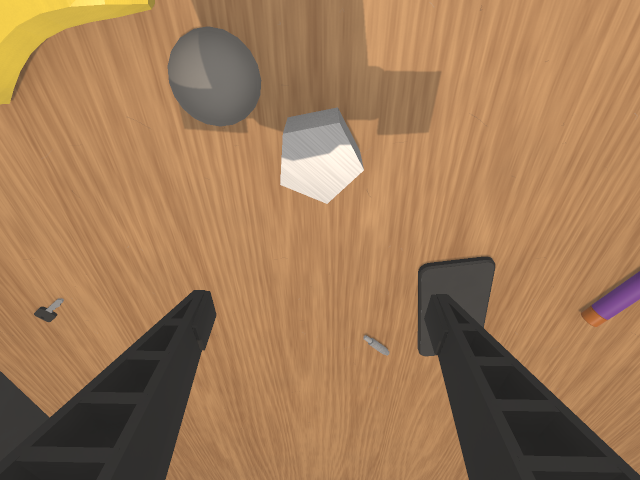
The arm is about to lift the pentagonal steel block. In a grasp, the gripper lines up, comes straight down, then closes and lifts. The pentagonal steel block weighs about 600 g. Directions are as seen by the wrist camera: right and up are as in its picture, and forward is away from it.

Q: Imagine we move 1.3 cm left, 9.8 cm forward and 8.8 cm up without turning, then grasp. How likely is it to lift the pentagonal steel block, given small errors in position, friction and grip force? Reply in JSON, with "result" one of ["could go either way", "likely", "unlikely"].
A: {"result": "could go either way"}

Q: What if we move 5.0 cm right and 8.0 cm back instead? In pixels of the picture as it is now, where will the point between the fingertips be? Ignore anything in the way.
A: [619, 396]

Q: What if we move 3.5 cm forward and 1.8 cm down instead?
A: [320, 325]

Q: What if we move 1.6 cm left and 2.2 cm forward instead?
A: [286, 295]

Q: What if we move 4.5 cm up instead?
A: [320, 193]

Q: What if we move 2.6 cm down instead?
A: [320, 367]

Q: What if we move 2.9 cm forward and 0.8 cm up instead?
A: [320, 276]

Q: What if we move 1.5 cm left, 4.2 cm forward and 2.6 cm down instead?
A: [292, 337]

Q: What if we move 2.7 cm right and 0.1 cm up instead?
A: [386, 301]
